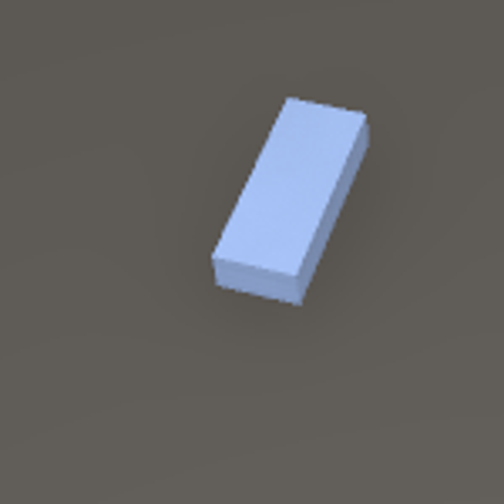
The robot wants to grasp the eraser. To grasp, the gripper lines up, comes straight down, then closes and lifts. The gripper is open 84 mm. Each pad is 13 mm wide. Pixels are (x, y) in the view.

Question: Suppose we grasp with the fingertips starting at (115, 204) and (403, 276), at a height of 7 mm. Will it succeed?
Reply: Yes.
